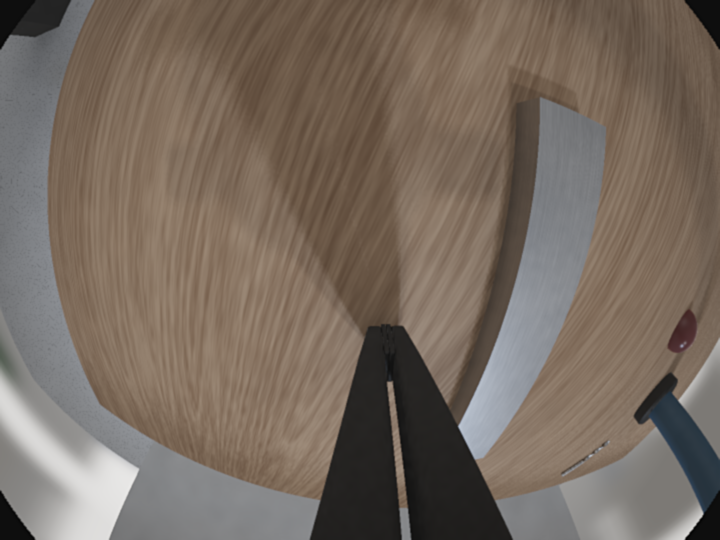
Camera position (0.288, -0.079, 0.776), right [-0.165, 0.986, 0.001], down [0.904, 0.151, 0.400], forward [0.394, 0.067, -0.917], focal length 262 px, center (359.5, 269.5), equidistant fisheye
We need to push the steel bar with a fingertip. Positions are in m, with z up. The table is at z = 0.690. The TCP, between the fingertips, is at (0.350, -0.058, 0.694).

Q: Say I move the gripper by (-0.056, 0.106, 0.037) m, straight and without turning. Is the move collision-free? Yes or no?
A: Yes
